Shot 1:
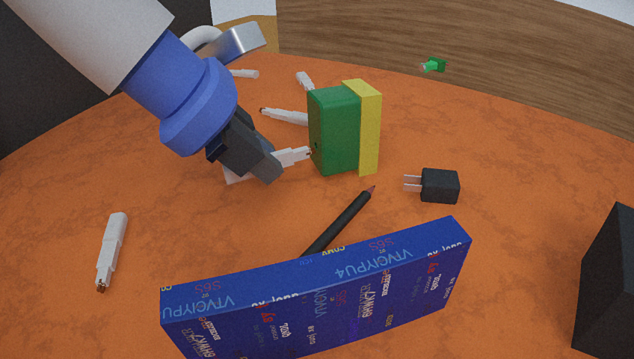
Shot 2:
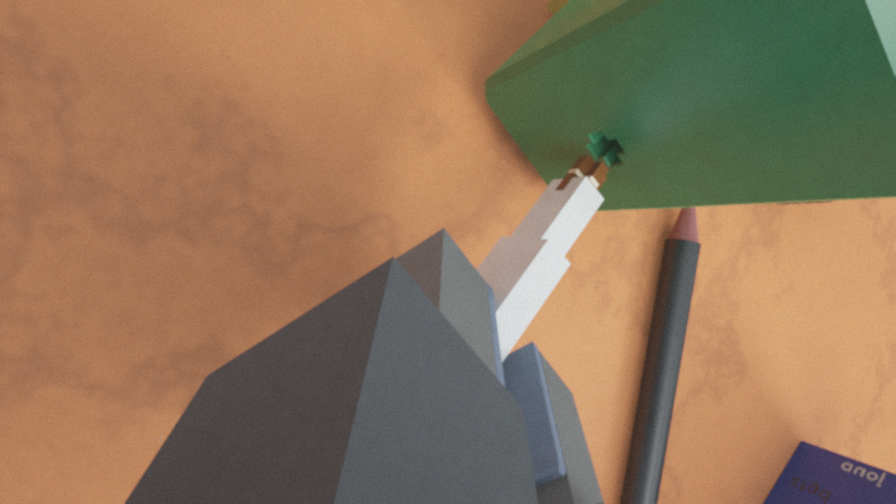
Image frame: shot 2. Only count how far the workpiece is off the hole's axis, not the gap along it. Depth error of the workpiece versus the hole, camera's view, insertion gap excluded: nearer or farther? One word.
farther
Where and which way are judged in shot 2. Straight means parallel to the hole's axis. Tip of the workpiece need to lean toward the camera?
No
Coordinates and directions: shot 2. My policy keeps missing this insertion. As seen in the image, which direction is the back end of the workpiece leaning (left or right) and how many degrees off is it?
Right, 5.0 degrees
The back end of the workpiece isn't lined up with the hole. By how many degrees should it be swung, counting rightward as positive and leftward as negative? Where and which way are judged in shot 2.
-5.0°
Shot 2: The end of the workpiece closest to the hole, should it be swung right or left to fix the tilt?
It should be swung right.
